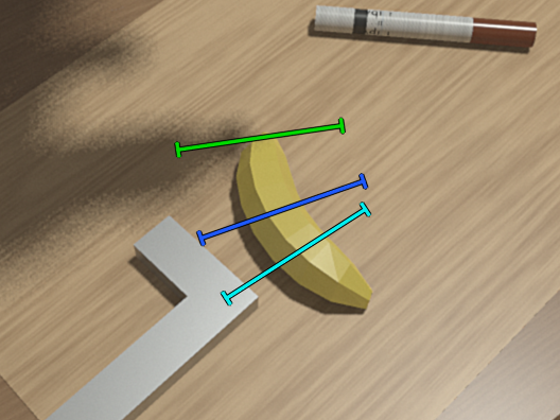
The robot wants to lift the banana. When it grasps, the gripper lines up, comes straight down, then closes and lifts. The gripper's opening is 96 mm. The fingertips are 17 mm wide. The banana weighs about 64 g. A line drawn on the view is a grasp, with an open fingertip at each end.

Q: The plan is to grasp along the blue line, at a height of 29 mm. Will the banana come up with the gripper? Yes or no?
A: No
